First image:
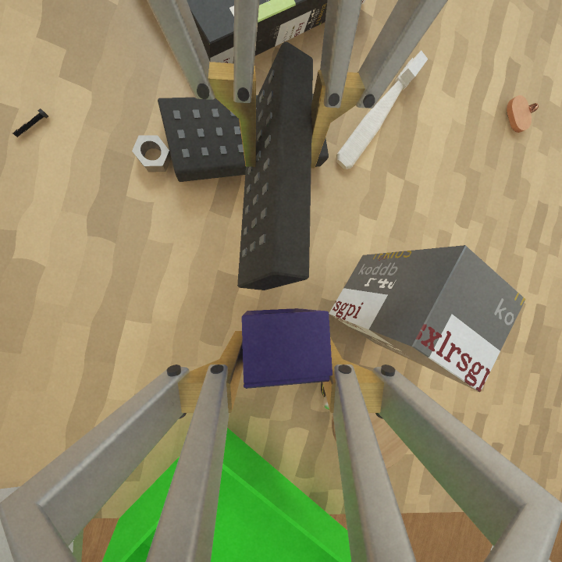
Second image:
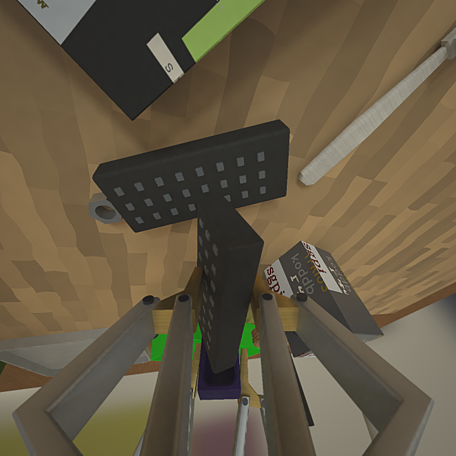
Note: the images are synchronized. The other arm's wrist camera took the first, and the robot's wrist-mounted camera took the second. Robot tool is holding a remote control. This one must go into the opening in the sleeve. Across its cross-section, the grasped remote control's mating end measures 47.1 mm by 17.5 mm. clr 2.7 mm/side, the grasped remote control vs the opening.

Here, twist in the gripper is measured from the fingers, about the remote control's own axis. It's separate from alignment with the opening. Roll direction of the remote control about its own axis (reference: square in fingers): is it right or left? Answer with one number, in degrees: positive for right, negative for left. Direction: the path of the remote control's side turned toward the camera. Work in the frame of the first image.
+21

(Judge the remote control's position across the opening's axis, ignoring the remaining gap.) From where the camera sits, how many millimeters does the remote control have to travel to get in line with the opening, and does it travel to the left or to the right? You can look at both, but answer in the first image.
3.8 mm, to the right

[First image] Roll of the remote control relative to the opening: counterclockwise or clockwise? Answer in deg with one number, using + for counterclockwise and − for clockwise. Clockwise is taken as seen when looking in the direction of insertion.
+21

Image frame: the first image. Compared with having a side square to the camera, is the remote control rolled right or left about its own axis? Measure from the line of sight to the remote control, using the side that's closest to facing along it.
right

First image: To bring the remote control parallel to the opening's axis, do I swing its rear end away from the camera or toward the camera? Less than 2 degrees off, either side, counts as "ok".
toward

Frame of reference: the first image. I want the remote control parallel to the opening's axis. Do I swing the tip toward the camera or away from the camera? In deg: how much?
away, 5 degrees

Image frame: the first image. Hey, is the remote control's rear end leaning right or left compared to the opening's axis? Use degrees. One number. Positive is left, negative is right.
-5

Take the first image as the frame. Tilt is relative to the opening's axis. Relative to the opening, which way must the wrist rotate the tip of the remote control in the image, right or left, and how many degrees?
Right, 5 degrees

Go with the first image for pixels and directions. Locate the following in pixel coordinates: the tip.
x=268, y=283

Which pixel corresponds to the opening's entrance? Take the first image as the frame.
x=277, y=310

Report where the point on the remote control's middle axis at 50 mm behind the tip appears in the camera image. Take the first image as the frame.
x=273, y=188

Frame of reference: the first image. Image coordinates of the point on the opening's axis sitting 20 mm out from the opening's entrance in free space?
x=275, y=269

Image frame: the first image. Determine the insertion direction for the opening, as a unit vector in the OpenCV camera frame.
[0.04, 0.99, -0.09]

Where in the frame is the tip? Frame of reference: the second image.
x=214, y=338

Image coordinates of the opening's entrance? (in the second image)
x=219, y=344

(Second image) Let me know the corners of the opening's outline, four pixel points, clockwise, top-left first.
x=207, y=314, x=232, y=314, x=235, y=382, x=203, y=383

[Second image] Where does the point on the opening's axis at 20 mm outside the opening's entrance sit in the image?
x=219, y=332

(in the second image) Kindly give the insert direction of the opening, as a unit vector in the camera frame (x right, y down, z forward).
[0.00, 0.80, 0.60]

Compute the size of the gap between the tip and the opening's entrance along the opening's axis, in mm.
13.0 mm

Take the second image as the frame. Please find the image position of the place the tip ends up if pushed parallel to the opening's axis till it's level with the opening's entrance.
x=215, y=345

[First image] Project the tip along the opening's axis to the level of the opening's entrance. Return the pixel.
x=269, y=311
